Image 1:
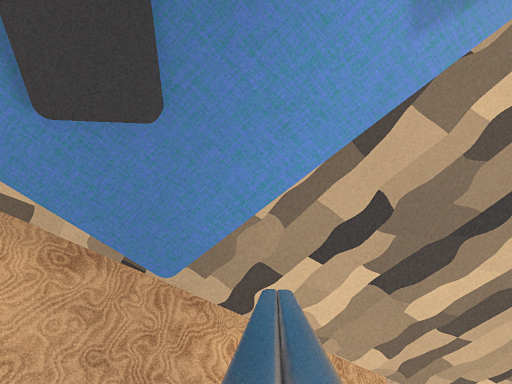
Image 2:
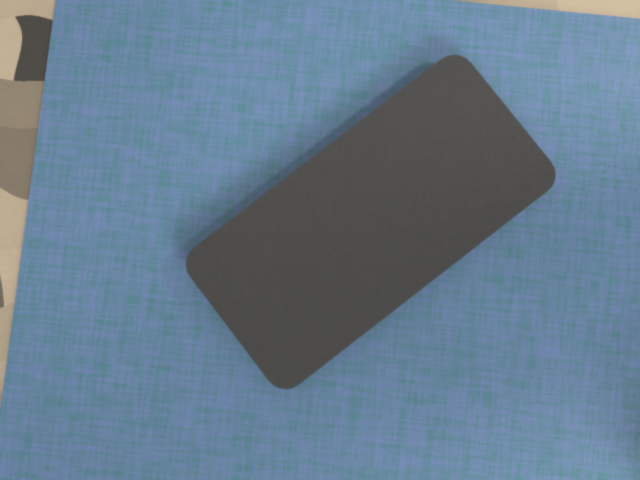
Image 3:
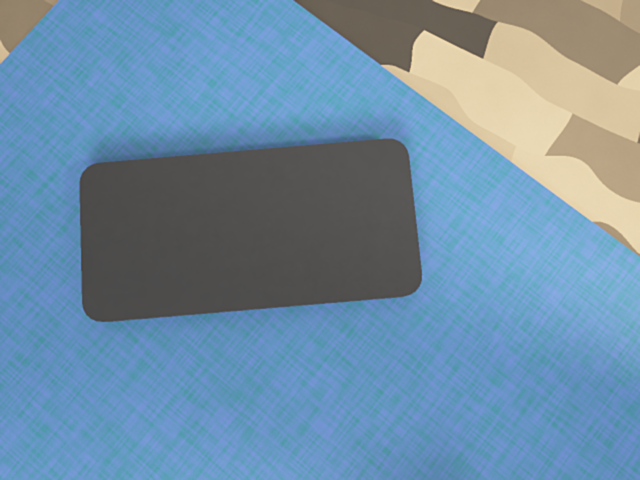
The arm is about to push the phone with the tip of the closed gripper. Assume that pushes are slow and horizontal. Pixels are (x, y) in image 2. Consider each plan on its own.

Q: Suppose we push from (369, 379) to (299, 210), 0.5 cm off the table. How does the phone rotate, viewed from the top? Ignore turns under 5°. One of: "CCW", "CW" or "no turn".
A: CW

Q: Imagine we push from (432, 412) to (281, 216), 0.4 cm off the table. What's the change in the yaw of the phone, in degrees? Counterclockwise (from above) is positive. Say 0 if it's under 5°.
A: -39

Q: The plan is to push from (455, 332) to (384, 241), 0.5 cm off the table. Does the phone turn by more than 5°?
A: No.

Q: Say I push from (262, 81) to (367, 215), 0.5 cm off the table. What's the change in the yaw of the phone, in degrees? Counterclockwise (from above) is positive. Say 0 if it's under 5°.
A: 0

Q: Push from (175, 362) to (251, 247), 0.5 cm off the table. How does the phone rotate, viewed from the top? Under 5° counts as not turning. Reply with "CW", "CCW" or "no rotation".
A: CW

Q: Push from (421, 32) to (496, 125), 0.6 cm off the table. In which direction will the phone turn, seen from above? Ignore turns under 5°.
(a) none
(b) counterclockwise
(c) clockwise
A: c

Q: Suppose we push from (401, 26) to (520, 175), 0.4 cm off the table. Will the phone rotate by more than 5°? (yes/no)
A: yes

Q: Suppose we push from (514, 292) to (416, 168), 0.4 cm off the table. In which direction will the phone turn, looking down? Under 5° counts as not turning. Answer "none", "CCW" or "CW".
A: CCW

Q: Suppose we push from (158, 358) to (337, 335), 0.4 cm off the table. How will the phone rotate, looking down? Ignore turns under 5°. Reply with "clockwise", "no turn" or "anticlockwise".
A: anticlockwise

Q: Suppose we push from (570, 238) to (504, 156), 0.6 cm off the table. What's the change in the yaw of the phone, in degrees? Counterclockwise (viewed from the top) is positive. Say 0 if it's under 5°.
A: 15
